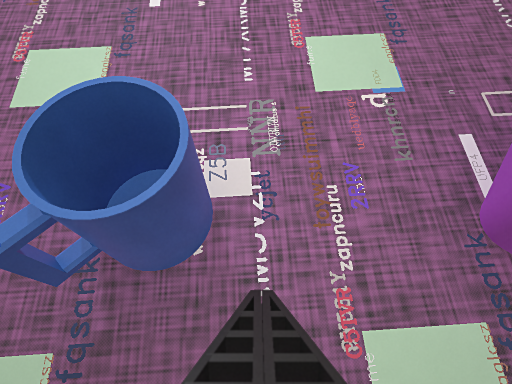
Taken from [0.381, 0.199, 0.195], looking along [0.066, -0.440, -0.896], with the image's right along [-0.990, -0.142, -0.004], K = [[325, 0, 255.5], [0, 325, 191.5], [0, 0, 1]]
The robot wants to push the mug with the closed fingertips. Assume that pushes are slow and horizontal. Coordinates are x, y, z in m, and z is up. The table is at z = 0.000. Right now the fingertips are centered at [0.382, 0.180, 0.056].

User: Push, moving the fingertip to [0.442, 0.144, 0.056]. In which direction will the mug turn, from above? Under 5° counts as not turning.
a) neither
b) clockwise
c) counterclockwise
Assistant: a

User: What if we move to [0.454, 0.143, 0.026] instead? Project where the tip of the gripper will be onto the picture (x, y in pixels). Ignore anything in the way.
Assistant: [142, 220]

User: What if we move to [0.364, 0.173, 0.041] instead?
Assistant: [302, 296]
